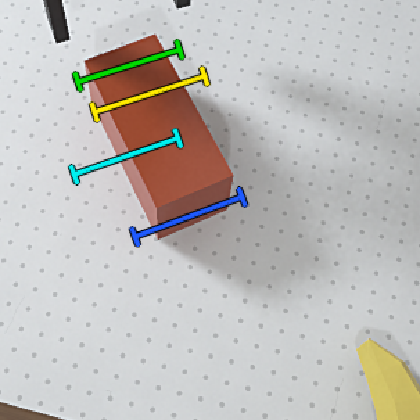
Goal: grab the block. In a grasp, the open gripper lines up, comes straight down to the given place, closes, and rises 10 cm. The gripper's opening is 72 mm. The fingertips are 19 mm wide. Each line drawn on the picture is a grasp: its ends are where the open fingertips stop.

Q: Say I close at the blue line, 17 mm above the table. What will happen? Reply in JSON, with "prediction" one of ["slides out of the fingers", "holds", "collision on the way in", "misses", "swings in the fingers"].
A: {"prediction": "holds"}
